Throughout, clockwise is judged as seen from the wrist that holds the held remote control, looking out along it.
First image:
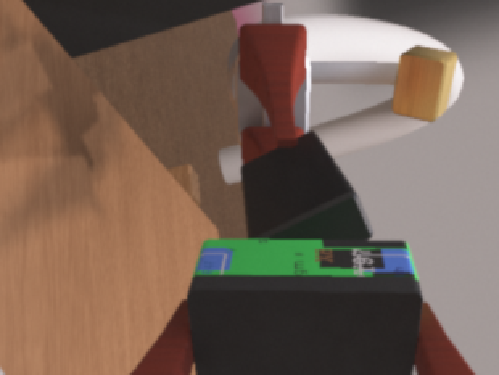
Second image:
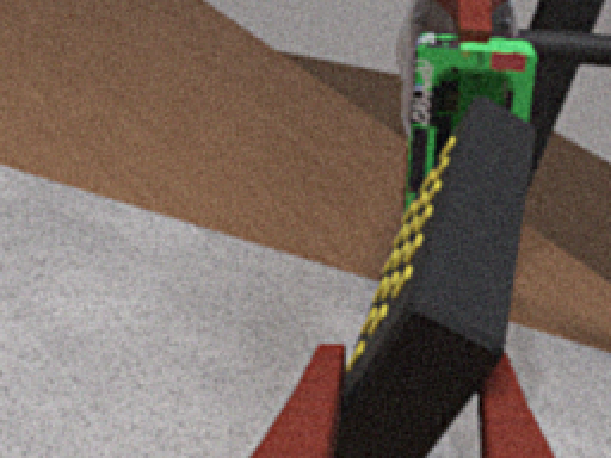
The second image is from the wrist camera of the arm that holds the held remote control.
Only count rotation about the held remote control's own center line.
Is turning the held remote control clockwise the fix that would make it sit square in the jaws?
no
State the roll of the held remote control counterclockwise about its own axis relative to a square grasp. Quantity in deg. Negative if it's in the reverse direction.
-26
